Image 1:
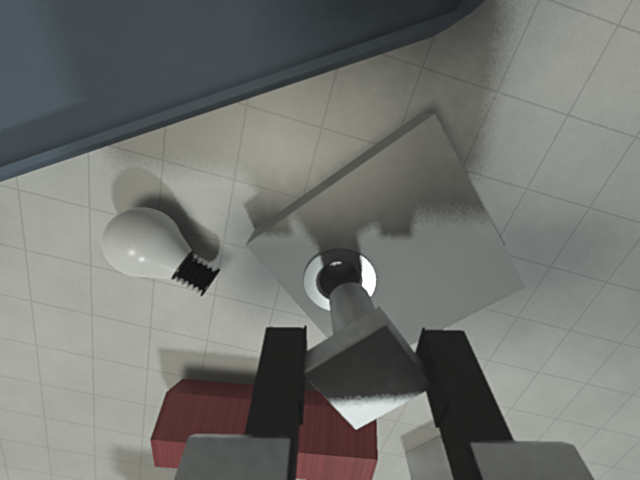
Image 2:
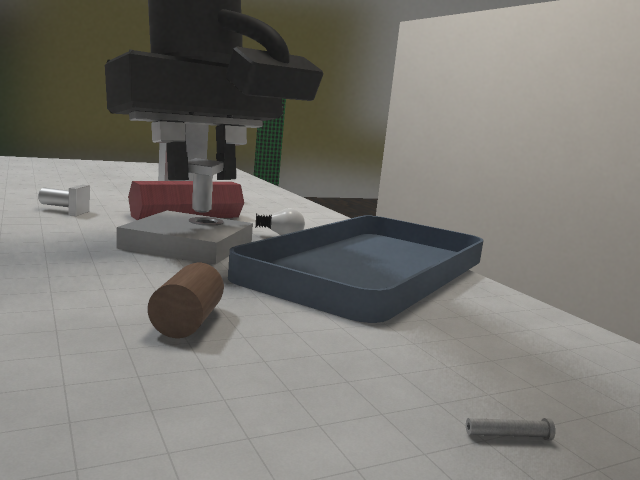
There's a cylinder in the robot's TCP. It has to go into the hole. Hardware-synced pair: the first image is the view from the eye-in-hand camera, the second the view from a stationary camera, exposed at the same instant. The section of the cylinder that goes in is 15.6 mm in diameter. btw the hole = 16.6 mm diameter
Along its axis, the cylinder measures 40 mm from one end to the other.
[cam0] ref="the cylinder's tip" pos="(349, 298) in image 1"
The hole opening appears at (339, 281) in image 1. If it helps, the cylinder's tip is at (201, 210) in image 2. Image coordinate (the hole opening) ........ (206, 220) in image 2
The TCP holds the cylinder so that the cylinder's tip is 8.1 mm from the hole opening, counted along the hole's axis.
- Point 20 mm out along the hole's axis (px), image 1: (341, 312)
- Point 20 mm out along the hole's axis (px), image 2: (207, 196)
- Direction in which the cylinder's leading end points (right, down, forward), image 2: [-0.09, 0.95, 0.30]
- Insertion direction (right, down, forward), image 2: [-0.10, 0.97, 0.23]
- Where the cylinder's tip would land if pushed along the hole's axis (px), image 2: (201, 220)
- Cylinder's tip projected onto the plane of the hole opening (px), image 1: (347, 286)
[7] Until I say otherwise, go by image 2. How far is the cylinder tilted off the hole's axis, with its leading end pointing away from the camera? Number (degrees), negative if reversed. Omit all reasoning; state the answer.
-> 4
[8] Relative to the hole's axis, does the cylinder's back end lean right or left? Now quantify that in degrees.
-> Left, 1 deg
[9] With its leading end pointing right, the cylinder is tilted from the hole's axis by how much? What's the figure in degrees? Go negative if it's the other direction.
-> 1
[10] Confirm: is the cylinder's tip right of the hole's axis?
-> No
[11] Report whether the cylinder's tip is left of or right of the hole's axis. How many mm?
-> Left, 4.0 mm
